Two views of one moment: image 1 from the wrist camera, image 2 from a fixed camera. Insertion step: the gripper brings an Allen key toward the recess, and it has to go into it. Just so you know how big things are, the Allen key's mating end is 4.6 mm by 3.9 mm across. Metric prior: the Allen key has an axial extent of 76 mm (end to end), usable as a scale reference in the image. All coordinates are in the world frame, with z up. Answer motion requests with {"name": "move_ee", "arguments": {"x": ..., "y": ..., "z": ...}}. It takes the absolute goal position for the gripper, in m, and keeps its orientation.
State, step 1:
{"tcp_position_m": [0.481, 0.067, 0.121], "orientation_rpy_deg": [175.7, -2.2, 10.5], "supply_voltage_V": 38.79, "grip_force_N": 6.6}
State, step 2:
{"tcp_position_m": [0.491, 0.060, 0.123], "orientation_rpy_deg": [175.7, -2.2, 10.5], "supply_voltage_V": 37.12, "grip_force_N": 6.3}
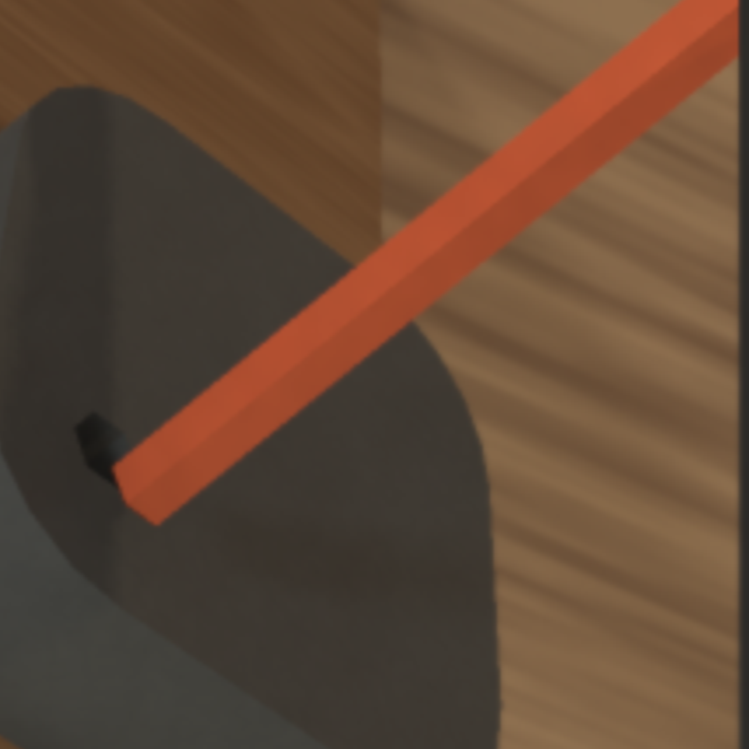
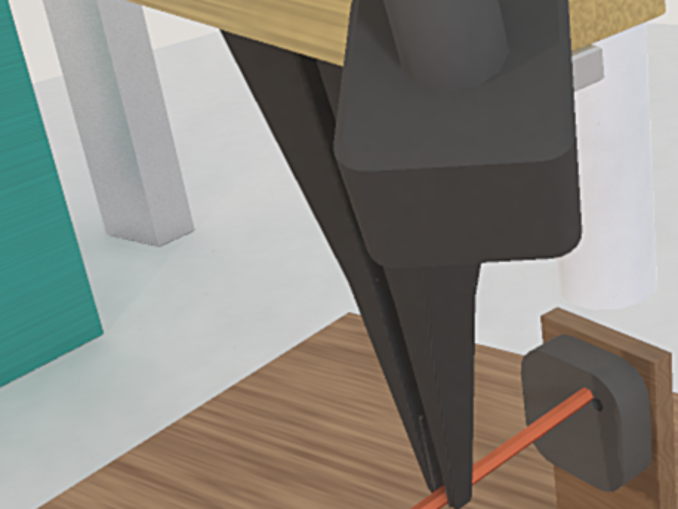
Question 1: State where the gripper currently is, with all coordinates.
[0.491, 0.060, 0.123]

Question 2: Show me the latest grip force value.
6.3 N

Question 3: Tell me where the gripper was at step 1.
[0.481, 0.067, 0.121]
